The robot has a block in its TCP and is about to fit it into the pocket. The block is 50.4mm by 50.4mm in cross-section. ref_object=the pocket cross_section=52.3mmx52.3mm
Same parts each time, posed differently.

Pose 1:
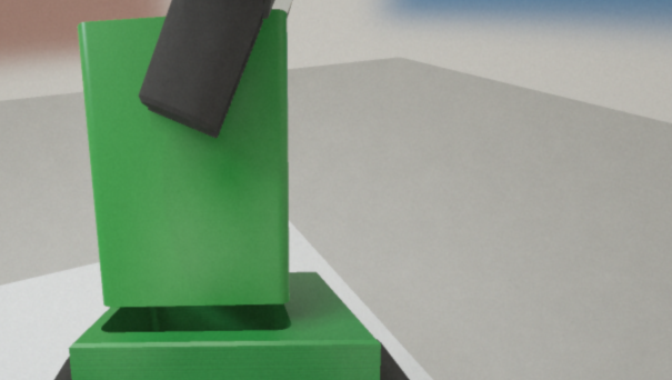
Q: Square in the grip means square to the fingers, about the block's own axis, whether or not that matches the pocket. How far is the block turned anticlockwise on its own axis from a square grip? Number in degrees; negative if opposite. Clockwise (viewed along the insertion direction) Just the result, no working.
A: 0

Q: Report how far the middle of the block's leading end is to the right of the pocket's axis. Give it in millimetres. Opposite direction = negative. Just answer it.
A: 0.4

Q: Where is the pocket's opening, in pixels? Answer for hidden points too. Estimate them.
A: [203, 298]

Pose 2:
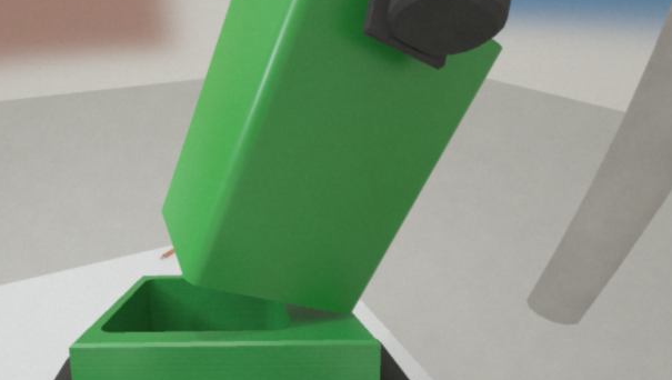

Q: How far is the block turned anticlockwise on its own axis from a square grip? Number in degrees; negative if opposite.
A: 5

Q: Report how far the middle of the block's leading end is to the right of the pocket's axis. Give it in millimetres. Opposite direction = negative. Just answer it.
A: 14.6

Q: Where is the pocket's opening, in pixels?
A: [203, 298]

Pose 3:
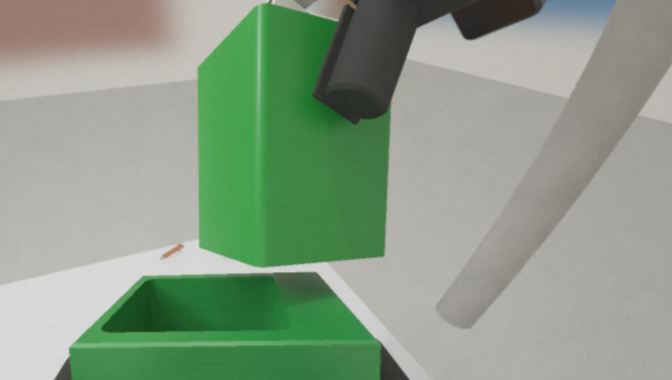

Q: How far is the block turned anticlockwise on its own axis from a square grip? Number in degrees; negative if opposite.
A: 0

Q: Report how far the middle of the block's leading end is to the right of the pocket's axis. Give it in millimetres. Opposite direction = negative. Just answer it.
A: 28.7

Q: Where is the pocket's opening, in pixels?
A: [203, 298]

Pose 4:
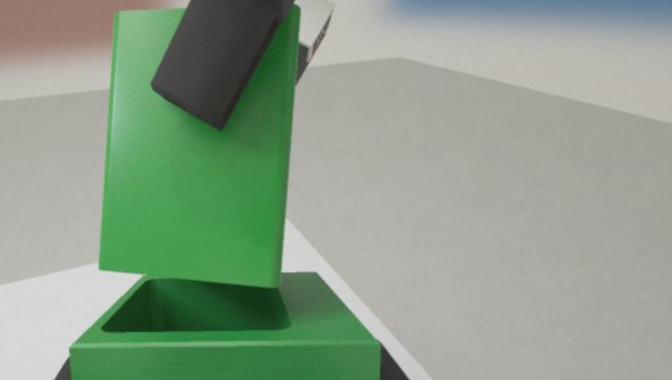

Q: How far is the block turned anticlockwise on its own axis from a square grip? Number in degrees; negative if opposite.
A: 0

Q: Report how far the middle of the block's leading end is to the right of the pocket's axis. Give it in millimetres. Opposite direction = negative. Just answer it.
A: 0.8

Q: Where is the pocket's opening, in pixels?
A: [203, 298]

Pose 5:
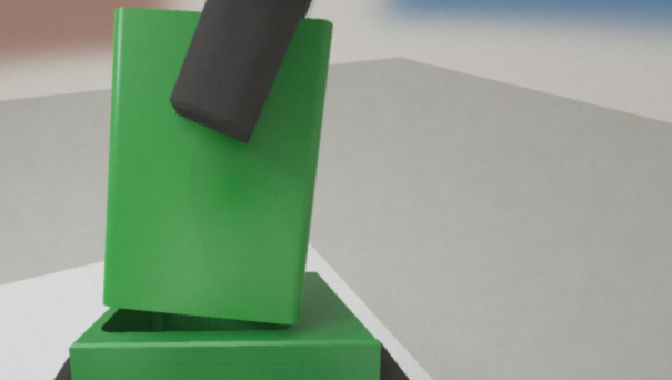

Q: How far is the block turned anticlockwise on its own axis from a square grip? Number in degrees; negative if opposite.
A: 0

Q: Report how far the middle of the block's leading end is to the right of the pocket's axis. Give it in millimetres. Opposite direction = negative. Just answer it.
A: 1.7

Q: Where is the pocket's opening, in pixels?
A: [203, 298]
